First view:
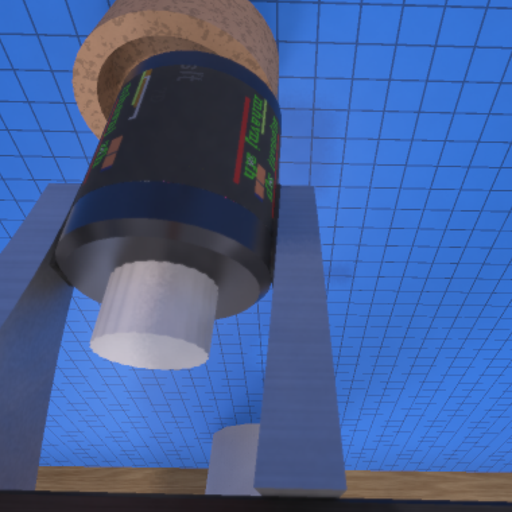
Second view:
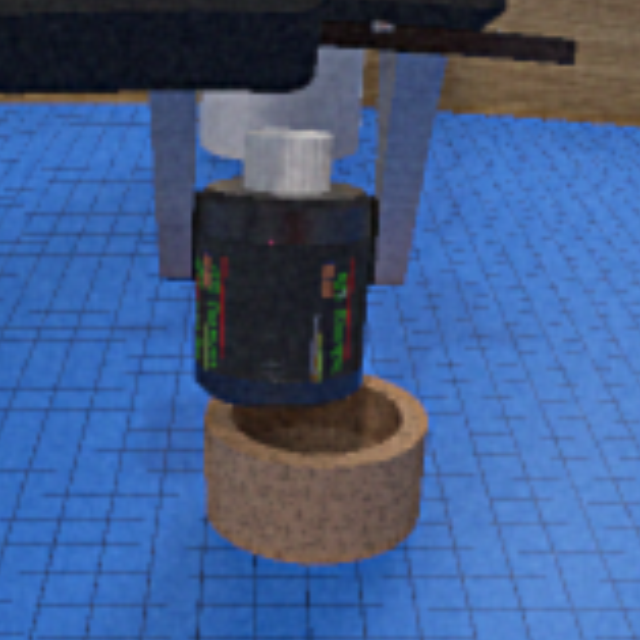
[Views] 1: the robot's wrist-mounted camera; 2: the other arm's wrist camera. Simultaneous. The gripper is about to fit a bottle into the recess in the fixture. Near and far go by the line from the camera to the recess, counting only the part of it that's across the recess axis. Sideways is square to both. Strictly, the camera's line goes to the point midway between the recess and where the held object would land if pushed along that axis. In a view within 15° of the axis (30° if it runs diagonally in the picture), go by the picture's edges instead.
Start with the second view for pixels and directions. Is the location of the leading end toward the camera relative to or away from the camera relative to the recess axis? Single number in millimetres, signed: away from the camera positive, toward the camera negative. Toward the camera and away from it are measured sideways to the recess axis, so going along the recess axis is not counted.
-5.8
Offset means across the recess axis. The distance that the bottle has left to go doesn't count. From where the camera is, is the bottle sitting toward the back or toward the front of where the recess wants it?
front
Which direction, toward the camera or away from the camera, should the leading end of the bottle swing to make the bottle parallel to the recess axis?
Away
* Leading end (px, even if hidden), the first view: (204, 112)
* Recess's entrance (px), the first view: (176, 108)
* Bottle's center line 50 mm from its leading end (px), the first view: (160, 307)
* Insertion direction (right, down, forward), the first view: [0.01, -0.69, 0.72]
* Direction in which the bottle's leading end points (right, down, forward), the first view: [0.02, -0.79, 0.61]
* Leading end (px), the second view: (277, 387)
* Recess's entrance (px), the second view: (316, 413)
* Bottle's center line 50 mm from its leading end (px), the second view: (287, 169)
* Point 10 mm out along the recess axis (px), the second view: (318, 375)
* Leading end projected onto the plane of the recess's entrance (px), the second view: (276, 423)
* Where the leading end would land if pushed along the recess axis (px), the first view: (209, 91)
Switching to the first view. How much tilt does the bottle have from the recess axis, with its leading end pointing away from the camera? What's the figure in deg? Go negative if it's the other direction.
-8
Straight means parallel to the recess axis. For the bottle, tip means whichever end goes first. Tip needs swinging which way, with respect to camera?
Away from the camera.
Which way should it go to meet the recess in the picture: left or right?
Left
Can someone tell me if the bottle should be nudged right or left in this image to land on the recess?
It should be nudged left.
